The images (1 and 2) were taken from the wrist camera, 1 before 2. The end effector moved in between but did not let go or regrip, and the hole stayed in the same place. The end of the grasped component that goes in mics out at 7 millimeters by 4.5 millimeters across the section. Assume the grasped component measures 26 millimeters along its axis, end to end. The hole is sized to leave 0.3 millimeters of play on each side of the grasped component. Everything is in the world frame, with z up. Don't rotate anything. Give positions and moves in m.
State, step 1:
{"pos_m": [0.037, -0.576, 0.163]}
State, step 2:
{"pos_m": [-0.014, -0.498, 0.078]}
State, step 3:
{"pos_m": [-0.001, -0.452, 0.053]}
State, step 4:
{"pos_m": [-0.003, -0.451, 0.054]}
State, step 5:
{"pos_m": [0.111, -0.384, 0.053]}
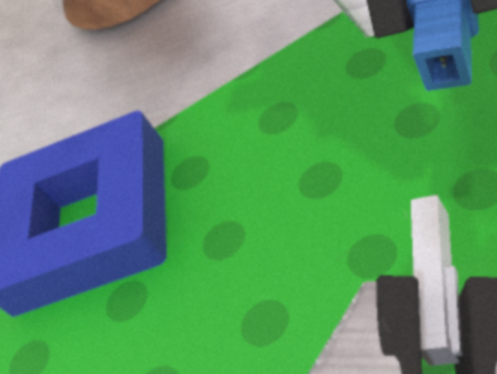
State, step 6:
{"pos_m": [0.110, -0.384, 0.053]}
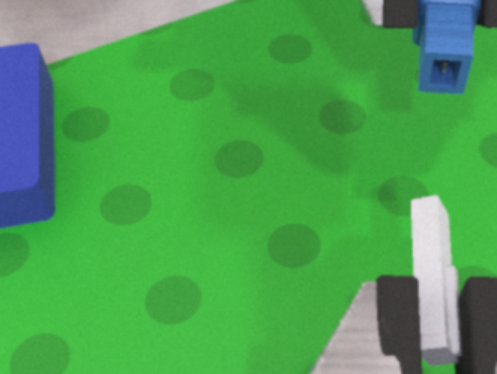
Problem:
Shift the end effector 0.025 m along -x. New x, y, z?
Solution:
[0.085, -0.384, 0.053]
